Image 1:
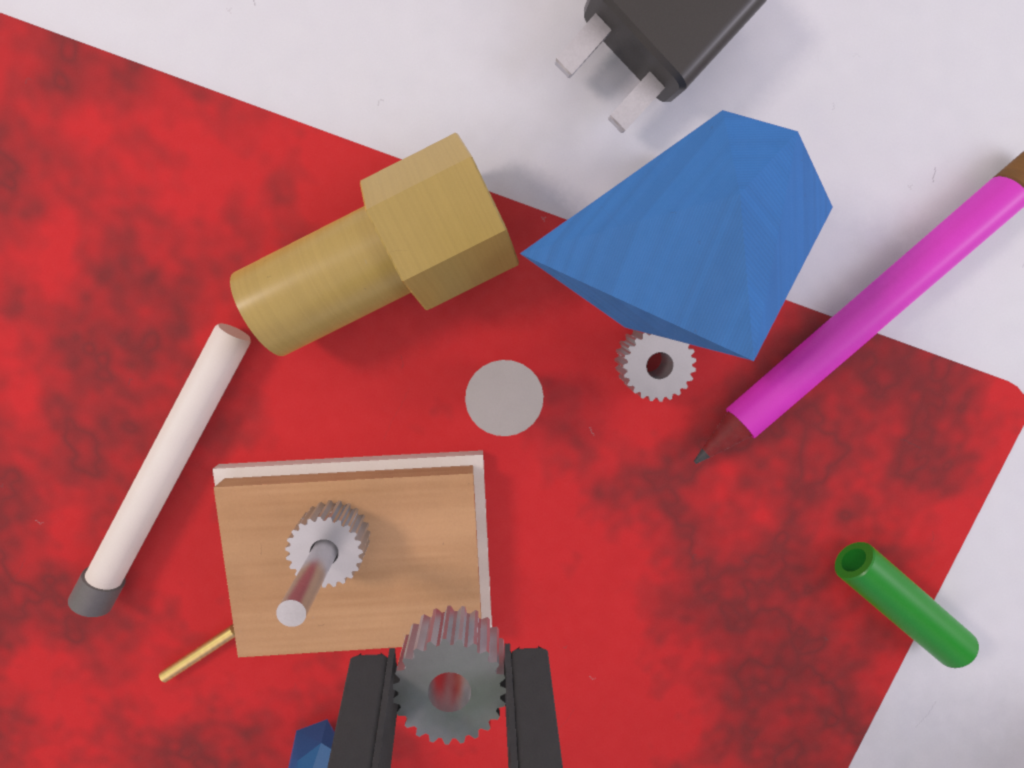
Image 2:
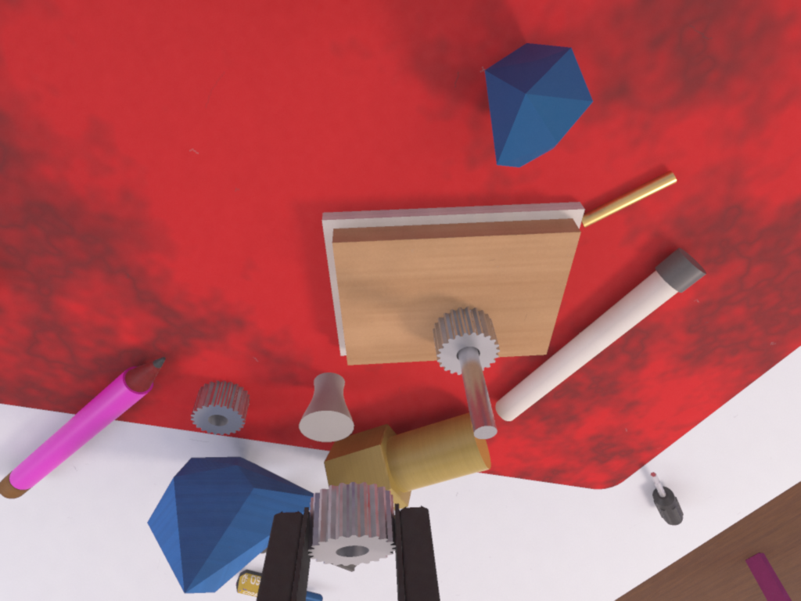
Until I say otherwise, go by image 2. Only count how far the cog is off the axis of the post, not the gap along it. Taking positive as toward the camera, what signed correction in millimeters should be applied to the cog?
-3.8 mm
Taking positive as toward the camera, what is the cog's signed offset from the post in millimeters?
+3.8 mm
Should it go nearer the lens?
No
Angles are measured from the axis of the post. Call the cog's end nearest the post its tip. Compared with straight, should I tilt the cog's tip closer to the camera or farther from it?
Farther from the camera.
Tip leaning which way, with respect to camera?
Toward the camera.
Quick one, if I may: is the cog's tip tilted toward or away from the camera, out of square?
Toward
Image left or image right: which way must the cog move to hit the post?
Image right
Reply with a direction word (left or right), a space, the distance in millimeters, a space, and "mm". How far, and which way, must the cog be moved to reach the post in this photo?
right 41.6 mm
